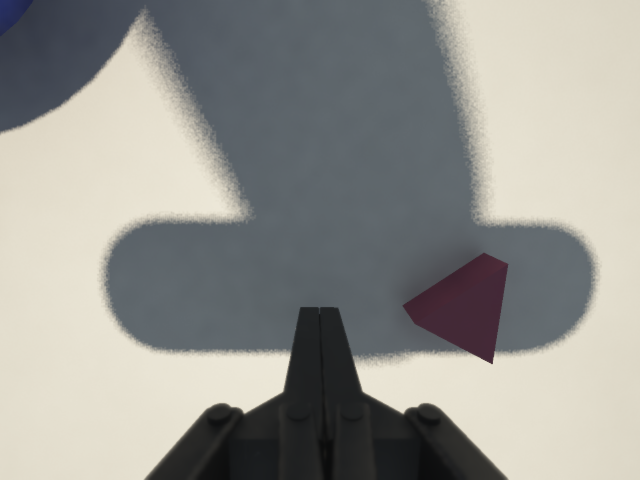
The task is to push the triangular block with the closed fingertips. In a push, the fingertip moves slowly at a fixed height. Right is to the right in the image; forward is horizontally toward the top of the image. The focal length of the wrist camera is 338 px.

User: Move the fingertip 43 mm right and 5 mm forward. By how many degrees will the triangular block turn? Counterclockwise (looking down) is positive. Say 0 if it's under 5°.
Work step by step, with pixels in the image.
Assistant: The push goes from (318, 331) to (433, 317).
In the image, it goes mostly right.
The center of mass is at (461, 309). Projected to the push's height, it's at (466, 313).
The push's line passes through the center of mass.
Pushing right, through the center of mass, slides it with almost no turn.
Answer: 0
